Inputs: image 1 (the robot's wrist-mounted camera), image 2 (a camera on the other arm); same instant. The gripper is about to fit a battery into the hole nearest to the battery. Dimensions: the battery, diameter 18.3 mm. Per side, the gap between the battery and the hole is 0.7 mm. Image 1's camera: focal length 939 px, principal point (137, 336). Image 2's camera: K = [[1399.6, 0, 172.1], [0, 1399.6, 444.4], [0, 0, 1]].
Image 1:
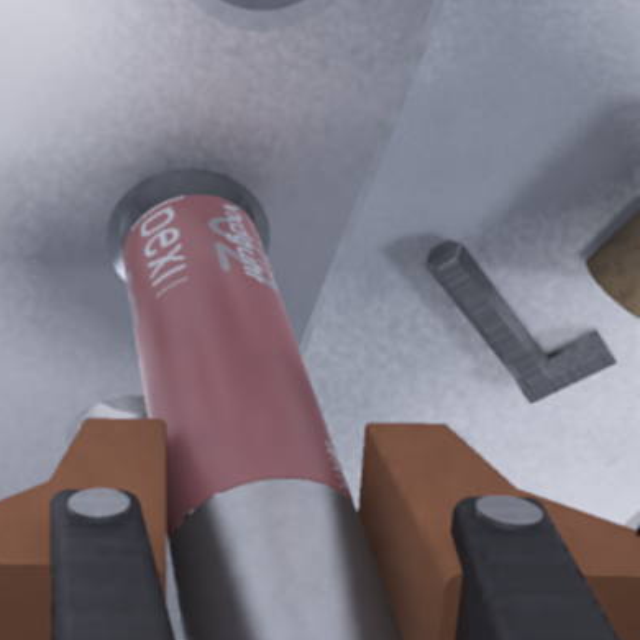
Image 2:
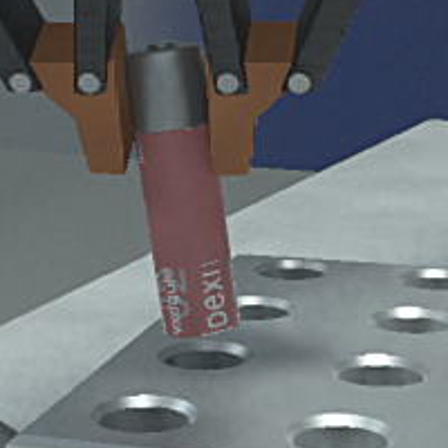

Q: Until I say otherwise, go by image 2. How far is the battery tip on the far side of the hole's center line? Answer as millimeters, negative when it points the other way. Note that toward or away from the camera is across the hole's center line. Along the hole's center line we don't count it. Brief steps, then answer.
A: Image 2: tip at (202, 327), hole at (204, 354)
Image 1: tip at (190, 251), hole at (187, 240)
Let g be the gap along the axis, d the offset away from image 2's camera, and s the offset to the right in image 2
s ≈ -0.6 mm
In image 2 it looks 6.6 mm out along the axis: 0.95 g + 0.31 d = 6.6
In image 1 it looks 1.5 mm out along the axis: 0.56 g + 0.82 d + 0.06 s = 1.5
Solving: g = 8.2 mm, d = -3.7 mm
Answer: -3.7

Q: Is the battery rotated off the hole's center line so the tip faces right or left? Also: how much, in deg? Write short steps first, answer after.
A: Tip at (202, 327)
50 mm back along its center line: (171, 115)
If it were straight, that would be at (200, 114)
The difference has a component of 29.1 px left
At about 4.42 px/mm, that's 29.1 / 4.42 = 6.6 mm
Its tail end leans asin(6.6 / 50) = 8° that way, so its tip points right
Answer: Right, 8 degrees
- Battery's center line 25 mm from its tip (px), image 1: (223, 378)
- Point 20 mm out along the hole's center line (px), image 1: (189, 329)
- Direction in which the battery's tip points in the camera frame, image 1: [-0.11, -0.65, 0.76]
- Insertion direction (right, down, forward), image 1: [0.03, -0.64, 0.77]
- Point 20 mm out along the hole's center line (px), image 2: (204, 274)
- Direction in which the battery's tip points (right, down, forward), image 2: [0.15, 0.93, 0.34]
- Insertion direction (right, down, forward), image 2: [0.02, 0.93, 0.37]
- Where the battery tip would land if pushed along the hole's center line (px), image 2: (202, 359)
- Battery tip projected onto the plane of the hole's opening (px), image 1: (189, 218)
